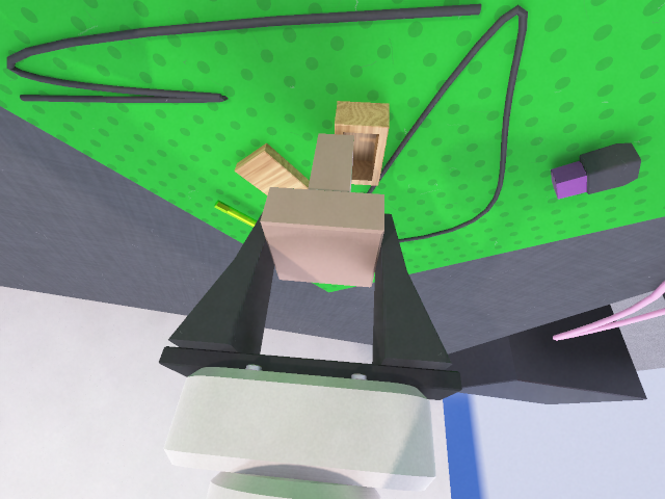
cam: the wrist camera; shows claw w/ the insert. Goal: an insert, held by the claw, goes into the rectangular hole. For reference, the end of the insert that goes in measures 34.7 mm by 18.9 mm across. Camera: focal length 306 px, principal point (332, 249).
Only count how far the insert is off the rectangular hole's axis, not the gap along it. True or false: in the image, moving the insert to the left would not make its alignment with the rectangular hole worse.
False
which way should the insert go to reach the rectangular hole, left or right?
right
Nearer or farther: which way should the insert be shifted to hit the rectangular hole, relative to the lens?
Farther
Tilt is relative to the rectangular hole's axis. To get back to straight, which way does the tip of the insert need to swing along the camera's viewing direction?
Toward the camera
